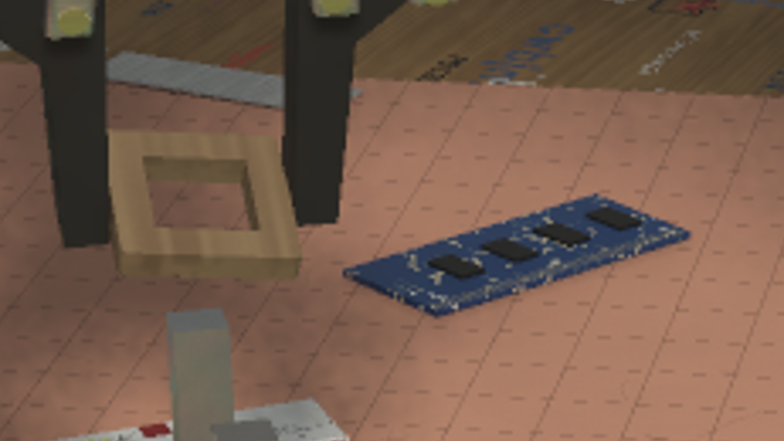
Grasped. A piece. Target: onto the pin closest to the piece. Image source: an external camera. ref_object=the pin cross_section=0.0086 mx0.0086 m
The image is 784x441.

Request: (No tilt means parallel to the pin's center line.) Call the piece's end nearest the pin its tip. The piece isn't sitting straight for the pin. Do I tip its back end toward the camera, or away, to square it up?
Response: Away
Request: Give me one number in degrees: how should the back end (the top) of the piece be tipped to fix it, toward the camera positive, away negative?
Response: -22°
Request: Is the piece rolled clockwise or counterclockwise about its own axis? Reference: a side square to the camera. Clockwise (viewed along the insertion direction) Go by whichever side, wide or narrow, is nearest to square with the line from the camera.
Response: Counterclockwise
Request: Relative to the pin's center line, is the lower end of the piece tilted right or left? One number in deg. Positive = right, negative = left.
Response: -11
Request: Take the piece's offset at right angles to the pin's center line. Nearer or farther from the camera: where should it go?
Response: farther
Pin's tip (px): (197, 320)
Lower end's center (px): (196, 217)
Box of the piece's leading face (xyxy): [95, 153, 298, 282]
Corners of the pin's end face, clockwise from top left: (165, 312), (220, 307), (229, 327), (173, 333)
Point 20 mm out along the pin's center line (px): (189, 197)
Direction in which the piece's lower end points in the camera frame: [-0.24, 0.66, 0.71]
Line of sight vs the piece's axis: 49°
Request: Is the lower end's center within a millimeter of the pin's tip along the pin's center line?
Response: No
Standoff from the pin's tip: 19 mm
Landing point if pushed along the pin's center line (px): (203, 335)
